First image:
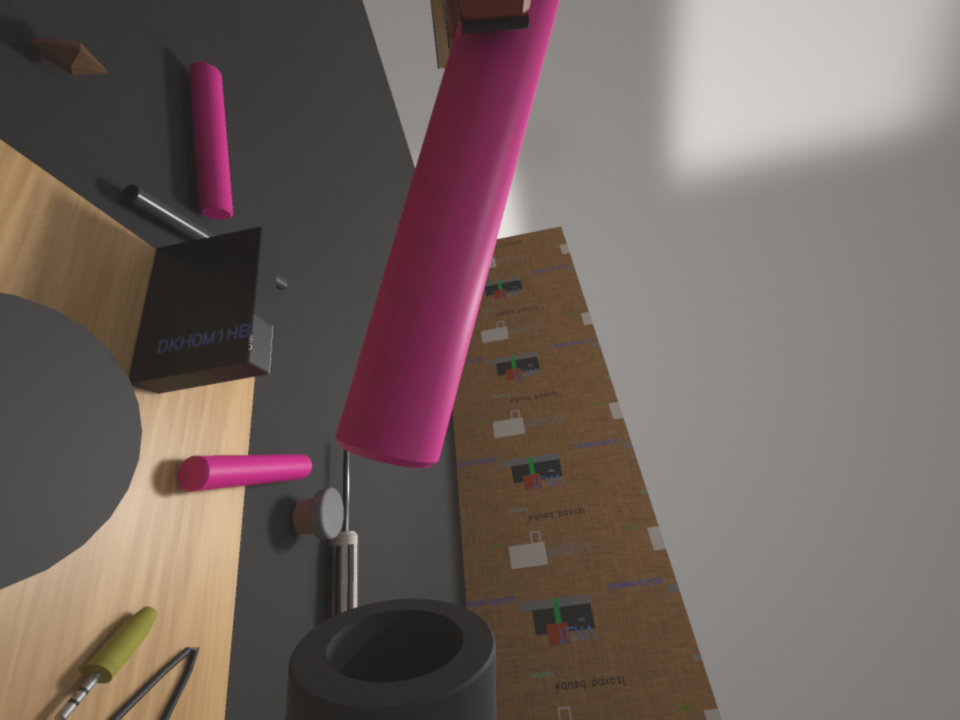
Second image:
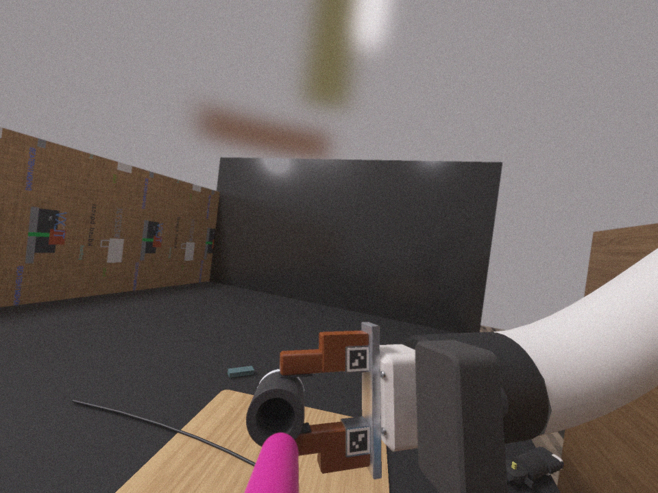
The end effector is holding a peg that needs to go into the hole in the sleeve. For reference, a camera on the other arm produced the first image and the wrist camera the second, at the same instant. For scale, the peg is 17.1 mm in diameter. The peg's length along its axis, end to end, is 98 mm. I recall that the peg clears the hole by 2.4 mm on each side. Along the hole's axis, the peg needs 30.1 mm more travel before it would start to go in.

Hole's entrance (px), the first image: [397, 640]
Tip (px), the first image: [385, 455]
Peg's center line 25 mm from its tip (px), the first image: [426, 311]
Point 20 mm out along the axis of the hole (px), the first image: [400, 513]
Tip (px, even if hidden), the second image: [279, 454]
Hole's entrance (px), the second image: [275, 418]
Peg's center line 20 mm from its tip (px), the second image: [276, 470]
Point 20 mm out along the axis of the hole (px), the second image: [271, 438]
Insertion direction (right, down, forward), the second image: [-0.09, 0.13, 0.99]
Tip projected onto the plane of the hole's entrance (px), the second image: [284, 421]
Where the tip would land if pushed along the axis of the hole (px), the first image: [379, 656]
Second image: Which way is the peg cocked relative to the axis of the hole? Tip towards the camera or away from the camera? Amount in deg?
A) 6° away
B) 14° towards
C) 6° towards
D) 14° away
D
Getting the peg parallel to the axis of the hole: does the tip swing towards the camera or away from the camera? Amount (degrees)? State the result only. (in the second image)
14° towards
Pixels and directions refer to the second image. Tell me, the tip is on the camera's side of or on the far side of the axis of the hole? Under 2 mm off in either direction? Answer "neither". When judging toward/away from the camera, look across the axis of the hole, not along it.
neither
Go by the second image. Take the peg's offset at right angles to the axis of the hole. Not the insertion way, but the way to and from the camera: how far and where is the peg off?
1.1 mm too far from the camera
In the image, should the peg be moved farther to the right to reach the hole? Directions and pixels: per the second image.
No
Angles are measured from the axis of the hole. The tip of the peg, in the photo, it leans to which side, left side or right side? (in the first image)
left
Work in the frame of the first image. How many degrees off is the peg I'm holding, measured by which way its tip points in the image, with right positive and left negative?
-14°
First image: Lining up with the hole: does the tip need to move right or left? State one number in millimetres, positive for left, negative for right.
-2.7
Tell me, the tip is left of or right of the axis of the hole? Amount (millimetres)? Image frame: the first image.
2.7 mm left
